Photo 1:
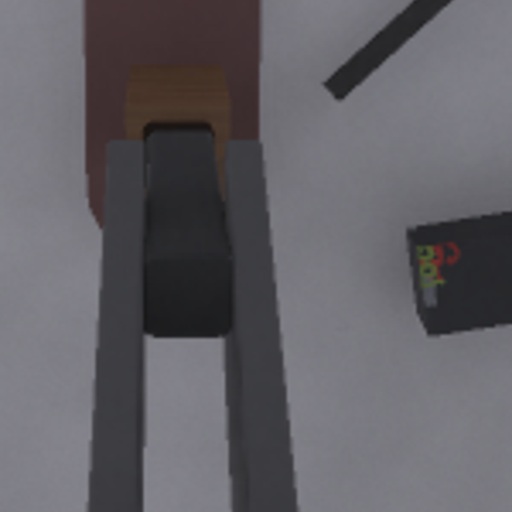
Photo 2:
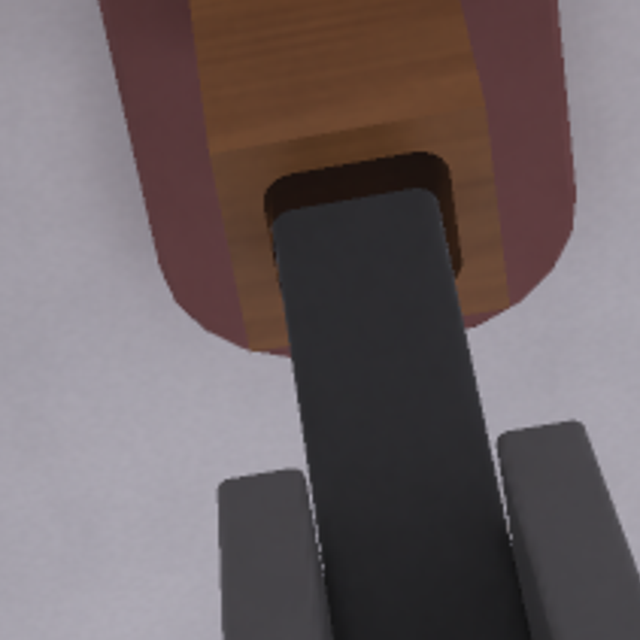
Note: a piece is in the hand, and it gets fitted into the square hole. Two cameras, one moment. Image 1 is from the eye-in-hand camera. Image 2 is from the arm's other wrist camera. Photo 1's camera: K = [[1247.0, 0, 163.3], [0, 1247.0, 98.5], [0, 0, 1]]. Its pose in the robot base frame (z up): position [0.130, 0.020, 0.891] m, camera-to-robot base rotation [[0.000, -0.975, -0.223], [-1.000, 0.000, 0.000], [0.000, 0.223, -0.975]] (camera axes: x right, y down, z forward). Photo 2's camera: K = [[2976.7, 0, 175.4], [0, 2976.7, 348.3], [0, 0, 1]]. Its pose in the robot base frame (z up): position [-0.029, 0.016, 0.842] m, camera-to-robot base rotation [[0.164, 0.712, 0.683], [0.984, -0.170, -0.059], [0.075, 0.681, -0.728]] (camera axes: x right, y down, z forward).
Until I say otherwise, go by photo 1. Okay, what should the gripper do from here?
It's lined up and straight, so guide it straight in.
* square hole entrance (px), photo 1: [178, 156]
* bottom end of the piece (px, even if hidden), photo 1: [180, 161]
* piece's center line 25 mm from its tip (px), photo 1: [183, 215]
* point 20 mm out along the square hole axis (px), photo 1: [179, 197]
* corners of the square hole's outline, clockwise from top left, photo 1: [141, 121], [214, 121], [213, 190], [142, 190]
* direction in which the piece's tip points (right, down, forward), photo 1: [0.00, -0.22, 0.98]
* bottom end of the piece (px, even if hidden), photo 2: [361, 256]
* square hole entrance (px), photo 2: [363, 233]
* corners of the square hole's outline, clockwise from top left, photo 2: [258, 179], [446, 146], [465, 285], [284, 316]
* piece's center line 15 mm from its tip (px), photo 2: [396, 447]
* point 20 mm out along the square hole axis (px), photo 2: [411, 488]
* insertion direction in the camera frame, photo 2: [-0.07, -0.68, 0.73]
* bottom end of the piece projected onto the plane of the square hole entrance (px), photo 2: [357, 232]
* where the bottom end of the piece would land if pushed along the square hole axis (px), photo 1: [180, 157]
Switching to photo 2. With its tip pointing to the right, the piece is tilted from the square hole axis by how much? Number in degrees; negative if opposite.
0.0
